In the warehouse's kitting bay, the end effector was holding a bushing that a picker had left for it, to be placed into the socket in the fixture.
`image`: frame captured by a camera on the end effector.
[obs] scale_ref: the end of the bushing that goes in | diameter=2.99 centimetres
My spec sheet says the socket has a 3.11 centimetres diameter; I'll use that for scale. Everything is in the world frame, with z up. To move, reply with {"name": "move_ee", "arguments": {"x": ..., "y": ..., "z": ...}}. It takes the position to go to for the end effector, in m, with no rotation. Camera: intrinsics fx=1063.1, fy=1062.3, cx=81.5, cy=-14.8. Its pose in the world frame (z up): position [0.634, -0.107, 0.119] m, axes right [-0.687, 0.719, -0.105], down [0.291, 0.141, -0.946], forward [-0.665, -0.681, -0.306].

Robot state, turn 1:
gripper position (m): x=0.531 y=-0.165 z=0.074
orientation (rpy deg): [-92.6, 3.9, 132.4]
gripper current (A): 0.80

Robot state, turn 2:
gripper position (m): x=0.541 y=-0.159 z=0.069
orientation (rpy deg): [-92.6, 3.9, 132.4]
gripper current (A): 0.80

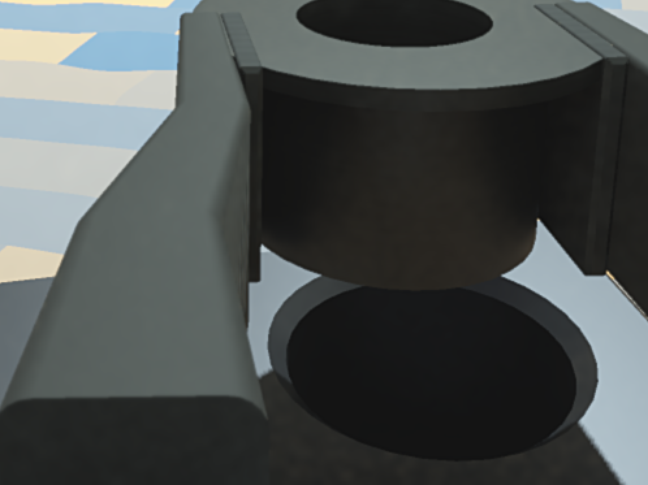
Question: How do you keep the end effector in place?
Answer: {"name": "move_ee", "arguments": {"x": 0.541, "y": -0.159, "z": 0.069}}
